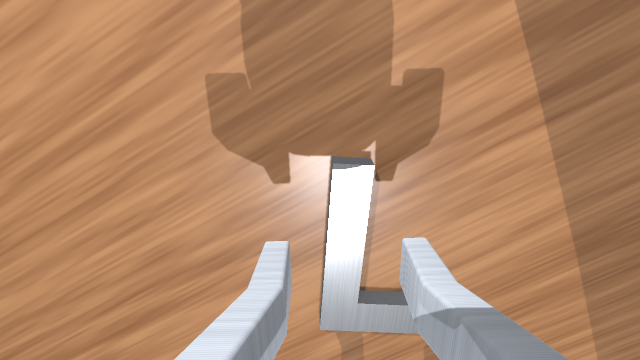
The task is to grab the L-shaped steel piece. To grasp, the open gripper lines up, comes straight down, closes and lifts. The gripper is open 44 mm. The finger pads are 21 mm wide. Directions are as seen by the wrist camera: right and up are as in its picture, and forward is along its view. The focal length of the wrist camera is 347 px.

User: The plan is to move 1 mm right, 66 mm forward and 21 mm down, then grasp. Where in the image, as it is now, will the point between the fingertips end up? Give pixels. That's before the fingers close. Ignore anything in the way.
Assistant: (339, 271)

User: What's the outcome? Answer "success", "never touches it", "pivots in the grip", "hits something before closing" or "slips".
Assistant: success
